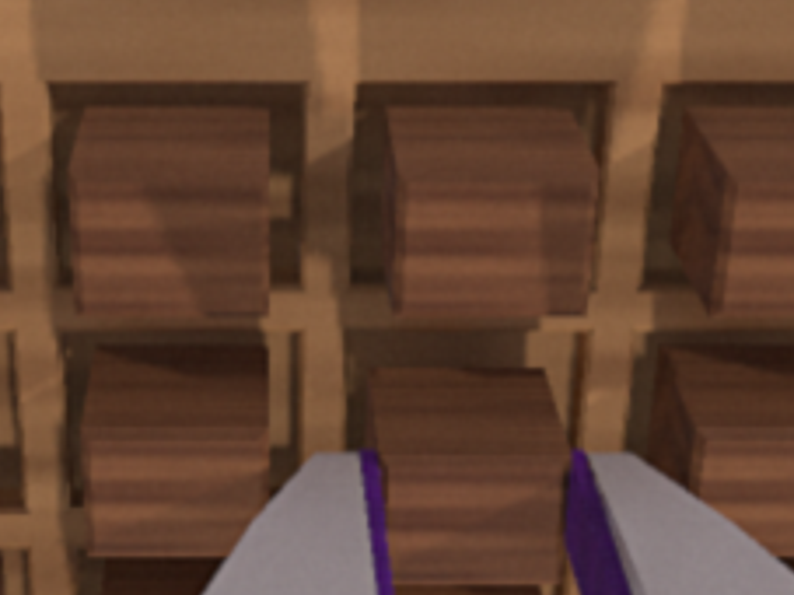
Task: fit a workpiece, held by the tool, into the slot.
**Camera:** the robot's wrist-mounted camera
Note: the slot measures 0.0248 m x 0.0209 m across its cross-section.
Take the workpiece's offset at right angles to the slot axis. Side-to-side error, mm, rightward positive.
-1.3 mm
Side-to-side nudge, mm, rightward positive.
1.3 mm
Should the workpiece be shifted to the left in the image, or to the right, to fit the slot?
It should be shifted to the right.
